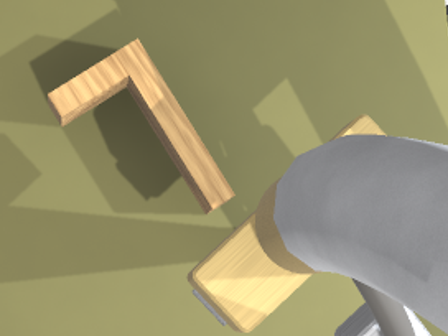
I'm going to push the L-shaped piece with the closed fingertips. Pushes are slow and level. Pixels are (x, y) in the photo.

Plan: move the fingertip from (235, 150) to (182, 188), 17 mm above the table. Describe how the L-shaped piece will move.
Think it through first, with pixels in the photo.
In the photo, it goes mostly left.
The center of mass is at (147, 117).
The push's line passes below the center of mass.
Pushing left, below the center of mass, turns it clockwise.
Answer: It slides, and turns clockwise by about 25° (seen from above).
